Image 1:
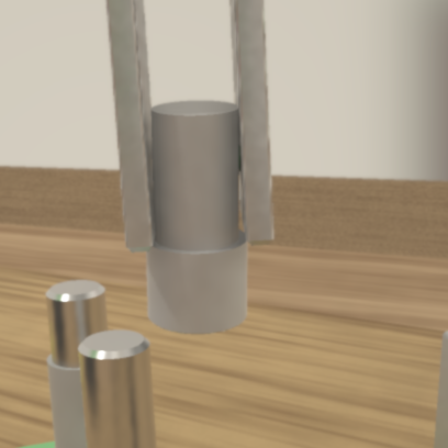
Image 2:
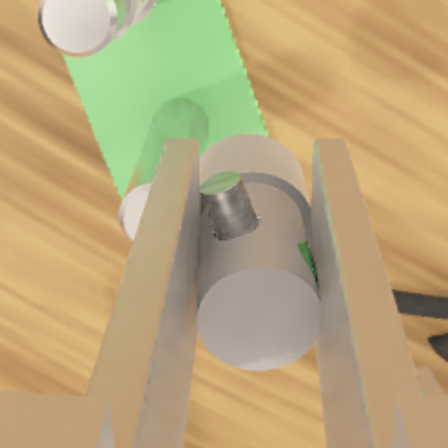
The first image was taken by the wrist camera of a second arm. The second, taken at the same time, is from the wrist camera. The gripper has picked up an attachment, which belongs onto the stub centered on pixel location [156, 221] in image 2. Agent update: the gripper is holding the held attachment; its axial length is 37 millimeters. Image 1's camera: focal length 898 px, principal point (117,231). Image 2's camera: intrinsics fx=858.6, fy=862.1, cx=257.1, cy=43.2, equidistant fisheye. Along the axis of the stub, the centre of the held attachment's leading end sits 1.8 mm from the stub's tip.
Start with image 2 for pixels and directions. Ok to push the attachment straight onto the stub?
No. Swing the attachment's rear end 3° left and 4° towards the camera, pivoting on its leading end. Shift the attachment 13.4 mm left and 8.9 mm away from the camera. Then guide it straight on.
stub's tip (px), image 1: (113,340)
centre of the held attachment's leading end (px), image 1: (197,314)
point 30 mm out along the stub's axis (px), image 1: (100,170)
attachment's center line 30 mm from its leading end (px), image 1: (195,150)
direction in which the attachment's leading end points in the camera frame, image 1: [0.04, 0.95, 0.30]
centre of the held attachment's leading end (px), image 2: (247,185)
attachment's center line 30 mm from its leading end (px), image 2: (256,288)
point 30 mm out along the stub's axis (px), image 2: (133,313)
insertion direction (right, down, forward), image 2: [-0.01, -0.20, 0.98]
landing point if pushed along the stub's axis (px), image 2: (247,181)
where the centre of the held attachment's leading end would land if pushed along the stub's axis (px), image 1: (197,324)

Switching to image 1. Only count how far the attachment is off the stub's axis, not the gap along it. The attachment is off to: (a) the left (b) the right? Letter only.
b

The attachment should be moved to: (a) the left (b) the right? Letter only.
a

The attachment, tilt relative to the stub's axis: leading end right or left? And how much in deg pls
left, 2°

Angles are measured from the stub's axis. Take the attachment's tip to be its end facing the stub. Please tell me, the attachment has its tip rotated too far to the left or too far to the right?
Too far to the left.
